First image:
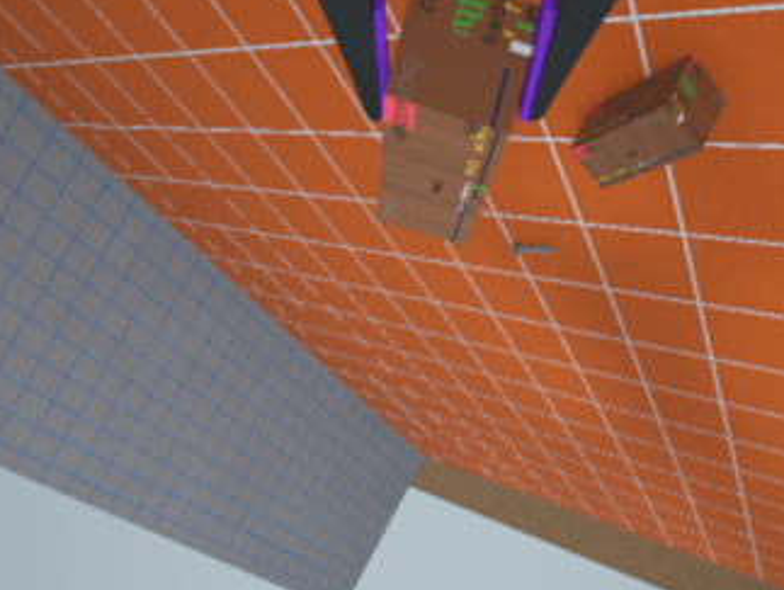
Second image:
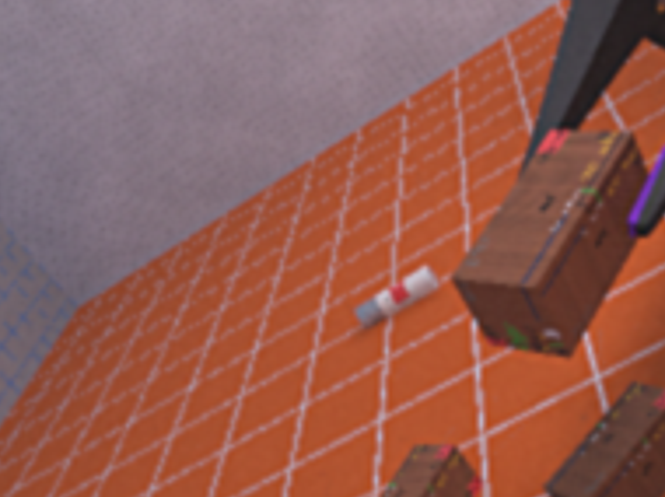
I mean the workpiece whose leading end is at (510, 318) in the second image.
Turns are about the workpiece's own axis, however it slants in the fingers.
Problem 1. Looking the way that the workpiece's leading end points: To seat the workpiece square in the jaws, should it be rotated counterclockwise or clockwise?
Counterclockwise

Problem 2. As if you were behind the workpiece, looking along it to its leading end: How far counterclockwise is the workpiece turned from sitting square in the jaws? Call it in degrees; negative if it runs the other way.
-15

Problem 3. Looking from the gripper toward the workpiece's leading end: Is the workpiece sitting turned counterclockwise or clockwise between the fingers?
Clockwise

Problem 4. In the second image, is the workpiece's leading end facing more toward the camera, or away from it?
Toward

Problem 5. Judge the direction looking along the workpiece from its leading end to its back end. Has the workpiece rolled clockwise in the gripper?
No
